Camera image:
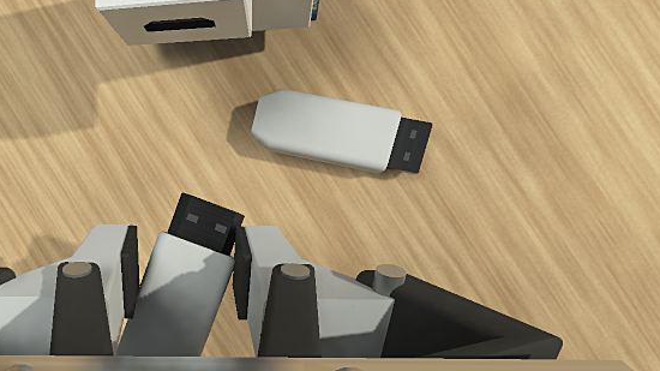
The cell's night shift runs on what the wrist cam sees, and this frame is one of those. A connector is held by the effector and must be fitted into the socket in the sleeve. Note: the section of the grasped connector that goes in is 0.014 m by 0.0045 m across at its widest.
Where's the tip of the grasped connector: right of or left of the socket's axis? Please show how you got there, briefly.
Tip at (213, 203), socket at (178, 24)
Gap along the axis ≈ 35.1 mm
Pushed straight in, it lands at (215, 27)
Its miss has a component of 37.1 px right
Scale that way ≈ 5.0 px/mm
Offset = 37.1 / 5.0 = 7.4 mm
Answer: Right
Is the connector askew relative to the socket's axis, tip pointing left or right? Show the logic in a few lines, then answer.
Tip at (213, 203)
30 mm back along its center line: (164, 336)
If it were straight, that would be at (211, 345)
The difference has a component of 47.2 px left
At about 4.66 px/mm, that's 47.2 / 4.66 = 10.1 mm
Its tail end leans asin(10.1 / 30) = 20° that way, so its tip points right
Answer: Right
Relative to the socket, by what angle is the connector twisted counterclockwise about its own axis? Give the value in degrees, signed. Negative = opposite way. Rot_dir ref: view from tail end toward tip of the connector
-11
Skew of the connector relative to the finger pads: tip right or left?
Right
